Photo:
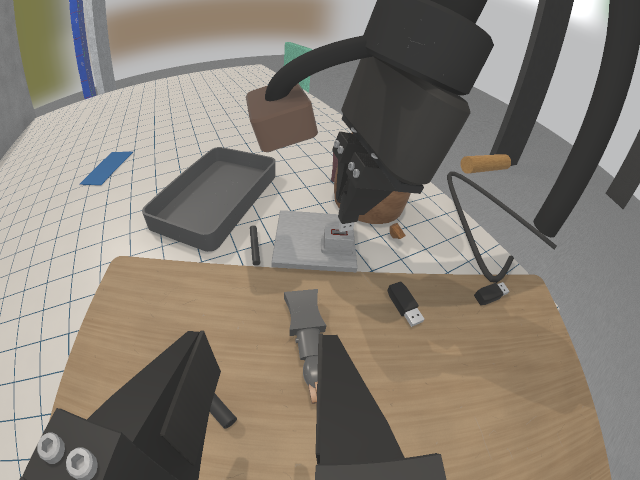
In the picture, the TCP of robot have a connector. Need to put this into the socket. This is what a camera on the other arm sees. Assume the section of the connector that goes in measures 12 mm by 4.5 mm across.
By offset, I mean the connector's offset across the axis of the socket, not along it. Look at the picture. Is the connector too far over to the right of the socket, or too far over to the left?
right
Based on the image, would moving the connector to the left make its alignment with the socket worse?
No
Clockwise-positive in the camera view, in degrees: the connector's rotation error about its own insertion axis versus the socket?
-18.6°
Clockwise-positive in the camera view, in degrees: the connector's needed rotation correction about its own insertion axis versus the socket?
18.6°
